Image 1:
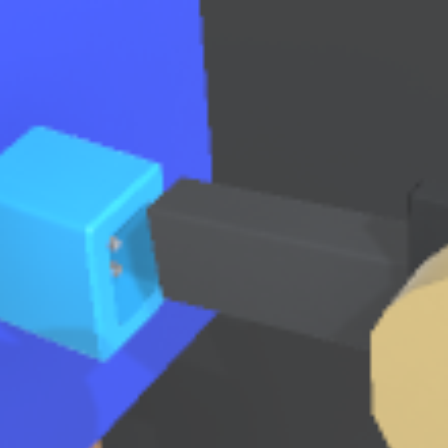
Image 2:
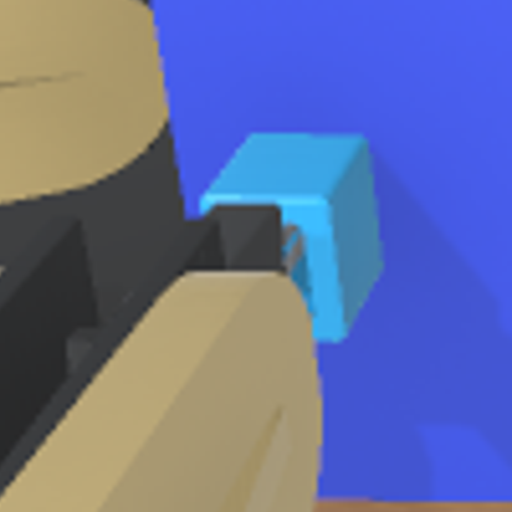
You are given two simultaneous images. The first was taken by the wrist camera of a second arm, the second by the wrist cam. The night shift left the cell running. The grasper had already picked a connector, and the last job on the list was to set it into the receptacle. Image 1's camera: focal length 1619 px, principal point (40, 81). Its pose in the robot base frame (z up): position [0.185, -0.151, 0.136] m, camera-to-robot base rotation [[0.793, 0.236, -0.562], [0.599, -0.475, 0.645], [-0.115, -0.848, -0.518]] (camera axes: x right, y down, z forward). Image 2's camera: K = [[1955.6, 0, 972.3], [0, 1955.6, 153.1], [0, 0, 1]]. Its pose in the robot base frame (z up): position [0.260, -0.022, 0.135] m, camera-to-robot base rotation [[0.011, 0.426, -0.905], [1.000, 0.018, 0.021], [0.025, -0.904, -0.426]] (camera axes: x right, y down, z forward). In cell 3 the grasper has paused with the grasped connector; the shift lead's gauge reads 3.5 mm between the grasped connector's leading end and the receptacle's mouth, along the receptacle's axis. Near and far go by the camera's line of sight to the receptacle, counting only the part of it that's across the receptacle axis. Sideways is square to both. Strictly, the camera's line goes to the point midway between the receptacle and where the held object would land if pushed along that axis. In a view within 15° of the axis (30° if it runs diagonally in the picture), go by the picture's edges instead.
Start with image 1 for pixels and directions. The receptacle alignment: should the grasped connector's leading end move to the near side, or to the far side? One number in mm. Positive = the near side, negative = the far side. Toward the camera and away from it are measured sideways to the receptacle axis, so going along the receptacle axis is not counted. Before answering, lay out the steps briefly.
Image 1: tip at (170, 236), receptacle at (134, 264)
Image 2: tip at (252, 250), receptacle at (272, 272)
Let g be the gap along the axis, d the offset away from image 1's camera, and s the offset downward in image 1
s ≈ -2.8 mm
In image 1 it looks 1.8 mm out along the axis: 0.87 g + 0.49 d + 0.01 s = 1.8
In image 2 it looks -2.1 mm across the axis (right is positive): 0.99 d - 0.17 s = -2.1
Solving: g = 3.6 mm, d = -2.6 mm
=> -2.6
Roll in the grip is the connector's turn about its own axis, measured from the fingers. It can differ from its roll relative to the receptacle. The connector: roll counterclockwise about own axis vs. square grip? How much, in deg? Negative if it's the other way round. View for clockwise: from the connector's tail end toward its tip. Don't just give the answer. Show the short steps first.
Across its tip, its midline runs from (161, 190) to (177, 282)
Square in the fingers, that would run from (160, 191) to (178, 281)
So it's rolled about 2° clockwise
=> -2
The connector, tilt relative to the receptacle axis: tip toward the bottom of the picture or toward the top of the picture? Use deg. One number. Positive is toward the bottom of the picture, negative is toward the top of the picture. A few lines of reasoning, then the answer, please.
Tip at (170, 236)
10 mm back along its center line: (290, 264)
If it were straight, that would be at (289, 278)
The difference has a component of 13.3 px toward the top of the picture
At about 14.37 px/mm, that's 13.3 / 14.37 = 0.9 mm
Its tail end leans asin(0.9 / 10) = 5° that way, so its tip points toward the bottom of the picture
=> 5
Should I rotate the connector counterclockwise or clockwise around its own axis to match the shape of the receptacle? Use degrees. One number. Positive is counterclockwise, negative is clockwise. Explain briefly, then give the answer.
Across its tip, its midline runs from (161, 190) to (177, 282)
Matched to the receptacle, that would run from (160, 191) to (178, 281)
So it's rolled about 2° clockwise
=> 2
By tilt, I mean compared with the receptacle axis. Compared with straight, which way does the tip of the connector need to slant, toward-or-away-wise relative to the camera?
Toward the camera
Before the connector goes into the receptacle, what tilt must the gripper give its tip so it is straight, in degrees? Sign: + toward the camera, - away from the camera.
+3°
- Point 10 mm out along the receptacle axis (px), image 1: (248, 305)
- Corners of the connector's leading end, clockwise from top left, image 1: (143, 207), (180, 173), (195, 264), (159, 300)
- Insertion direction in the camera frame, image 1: [-0.79, -0.24, 0.56]
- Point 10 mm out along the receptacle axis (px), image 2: (229, 337)
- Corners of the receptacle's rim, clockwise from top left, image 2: (227, 222), (302, 223), (315, 321), (243, 320)
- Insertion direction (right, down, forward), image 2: [-0.01, -0.43, 0.90]
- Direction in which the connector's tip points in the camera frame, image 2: [-0.04, -0.33, 0.94]
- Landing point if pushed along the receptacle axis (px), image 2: (266, 228)
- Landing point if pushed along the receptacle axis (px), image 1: (130, 223)
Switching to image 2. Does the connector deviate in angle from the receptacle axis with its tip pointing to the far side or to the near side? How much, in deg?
Far side, 6 deg
